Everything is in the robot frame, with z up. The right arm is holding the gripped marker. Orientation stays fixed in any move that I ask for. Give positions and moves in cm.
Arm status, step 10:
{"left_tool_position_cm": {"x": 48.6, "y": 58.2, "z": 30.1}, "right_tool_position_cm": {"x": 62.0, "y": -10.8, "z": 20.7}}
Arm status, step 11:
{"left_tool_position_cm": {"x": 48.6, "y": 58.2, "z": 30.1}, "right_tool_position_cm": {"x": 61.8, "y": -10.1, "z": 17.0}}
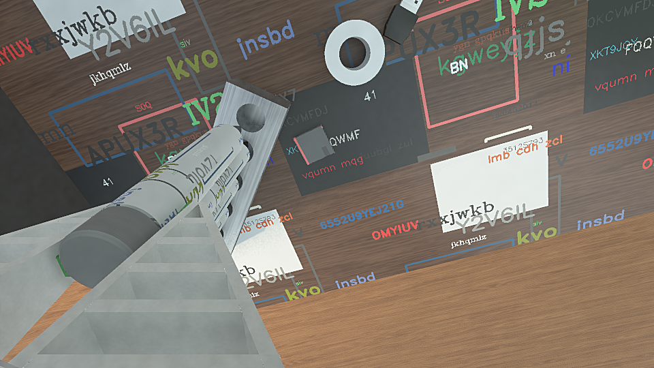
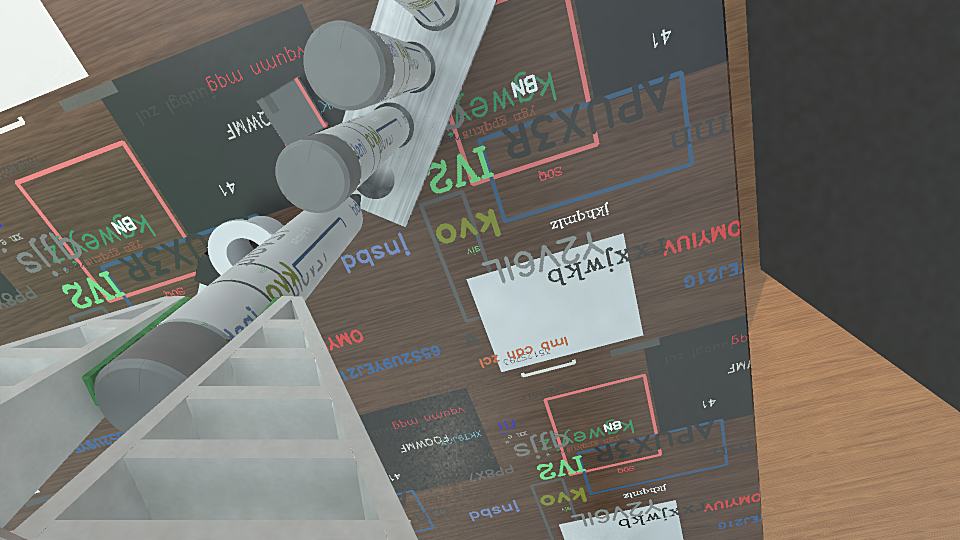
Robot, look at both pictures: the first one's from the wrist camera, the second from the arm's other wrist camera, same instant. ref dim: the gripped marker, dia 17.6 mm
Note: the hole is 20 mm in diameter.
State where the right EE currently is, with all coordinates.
{"x": 61.8, "y": -10.1, "z": 17.0}
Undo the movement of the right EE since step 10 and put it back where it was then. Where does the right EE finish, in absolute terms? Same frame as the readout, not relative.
{"x": 62.0, "y": -10.8, "z": 20.7}
